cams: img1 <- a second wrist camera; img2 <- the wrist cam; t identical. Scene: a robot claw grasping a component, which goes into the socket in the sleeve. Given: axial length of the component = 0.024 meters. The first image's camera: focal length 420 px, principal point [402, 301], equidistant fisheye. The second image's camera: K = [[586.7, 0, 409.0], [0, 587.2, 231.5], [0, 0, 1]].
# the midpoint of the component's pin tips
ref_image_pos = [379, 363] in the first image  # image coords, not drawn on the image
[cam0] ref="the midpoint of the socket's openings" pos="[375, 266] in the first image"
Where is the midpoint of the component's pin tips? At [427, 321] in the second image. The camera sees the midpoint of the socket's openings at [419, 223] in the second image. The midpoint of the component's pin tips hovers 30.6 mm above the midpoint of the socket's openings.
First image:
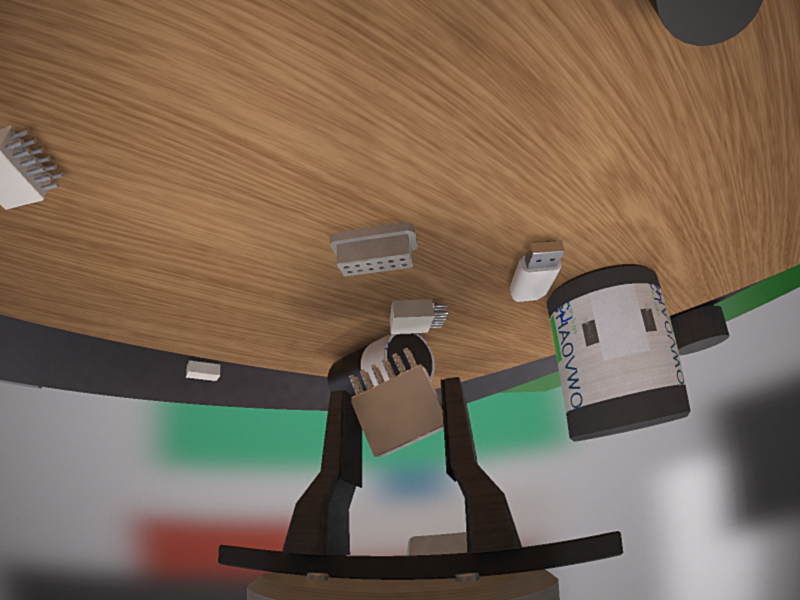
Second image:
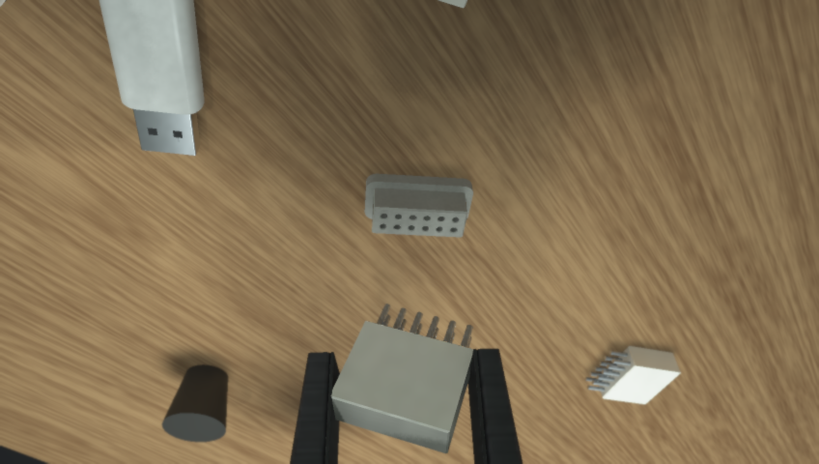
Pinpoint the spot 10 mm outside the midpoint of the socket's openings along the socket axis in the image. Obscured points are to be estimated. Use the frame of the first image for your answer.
[376, 295]
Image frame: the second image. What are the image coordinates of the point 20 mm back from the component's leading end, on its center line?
[396, 404]
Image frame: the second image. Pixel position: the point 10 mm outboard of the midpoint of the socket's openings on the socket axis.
[420, 253]
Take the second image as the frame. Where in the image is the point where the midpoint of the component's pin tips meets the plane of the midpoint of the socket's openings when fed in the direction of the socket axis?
[422, 218]
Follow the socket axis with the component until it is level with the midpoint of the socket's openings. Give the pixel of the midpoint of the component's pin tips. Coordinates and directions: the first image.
[374, 269]
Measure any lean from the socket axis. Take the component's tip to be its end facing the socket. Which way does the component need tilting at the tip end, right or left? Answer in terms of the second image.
Left
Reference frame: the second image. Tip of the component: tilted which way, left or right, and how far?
19.2° to the right
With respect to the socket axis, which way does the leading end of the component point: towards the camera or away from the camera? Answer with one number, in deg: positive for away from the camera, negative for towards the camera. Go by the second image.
2.7
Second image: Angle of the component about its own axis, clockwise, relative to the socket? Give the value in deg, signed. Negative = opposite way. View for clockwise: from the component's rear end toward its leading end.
-5.5
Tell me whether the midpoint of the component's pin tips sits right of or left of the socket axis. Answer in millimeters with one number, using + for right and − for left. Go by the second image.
0.8
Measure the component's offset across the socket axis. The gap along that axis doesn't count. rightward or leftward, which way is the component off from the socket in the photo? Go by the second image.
rightward
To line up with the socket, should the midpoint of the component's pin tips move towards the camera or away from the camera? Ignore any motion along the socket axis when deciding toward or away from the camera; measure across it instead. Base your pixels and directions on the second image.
away
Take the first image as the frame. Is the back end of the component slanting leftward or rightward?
It slants rightward.
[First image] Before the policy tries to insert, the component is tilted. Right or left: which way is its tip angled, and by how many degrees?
Left, 19.1 degrees
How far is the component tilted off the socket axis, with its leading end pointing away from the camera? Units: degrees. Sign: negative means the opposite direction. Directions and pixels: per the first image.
3.8
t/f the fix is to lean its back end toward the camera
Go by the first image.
false
